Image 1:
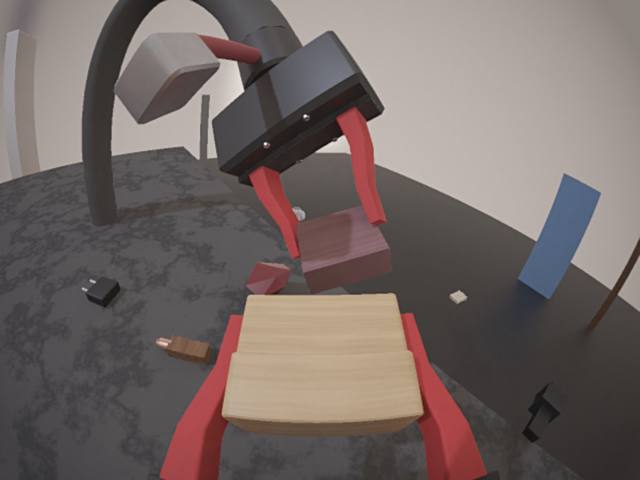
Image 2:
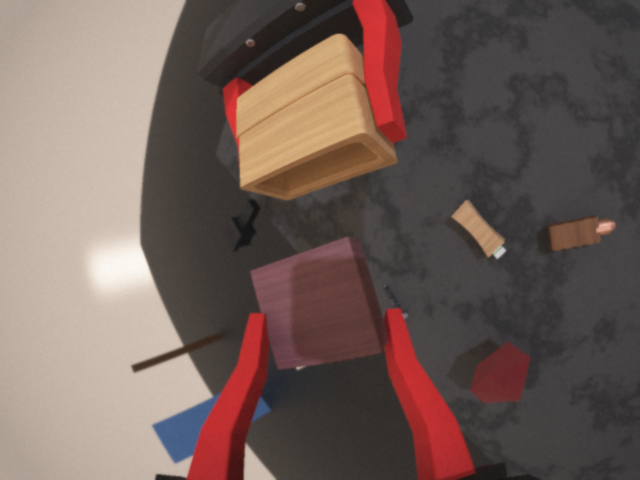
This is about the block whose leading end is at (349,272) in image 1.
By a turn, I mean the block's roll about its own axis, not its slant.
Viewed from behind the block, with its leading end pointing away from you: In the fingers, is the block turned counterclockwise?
Yes
